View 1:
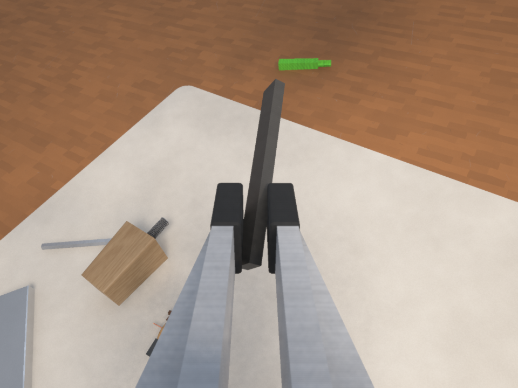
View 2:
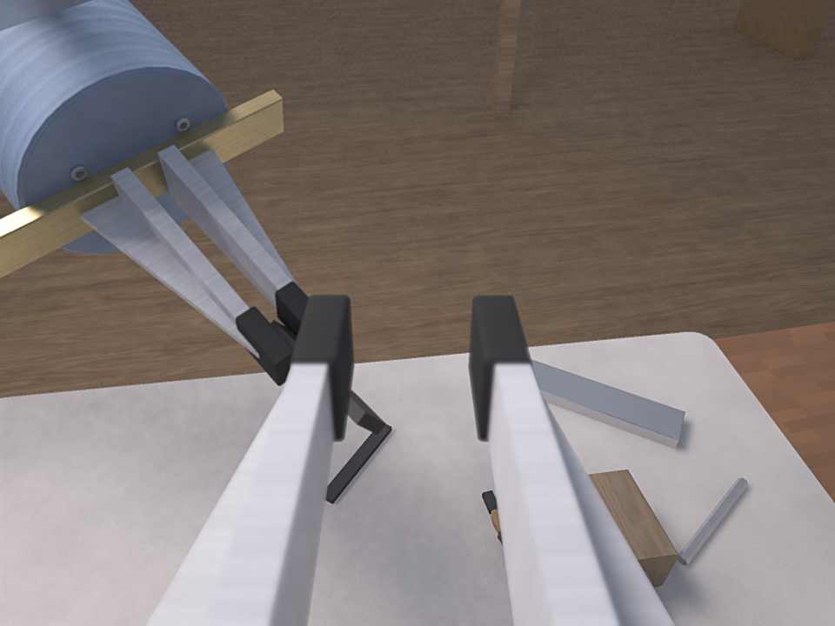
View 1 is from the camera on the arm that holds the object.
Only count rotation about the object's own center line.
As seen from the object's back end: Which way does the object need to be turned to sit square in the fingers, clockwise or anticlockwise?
Anticlockwise
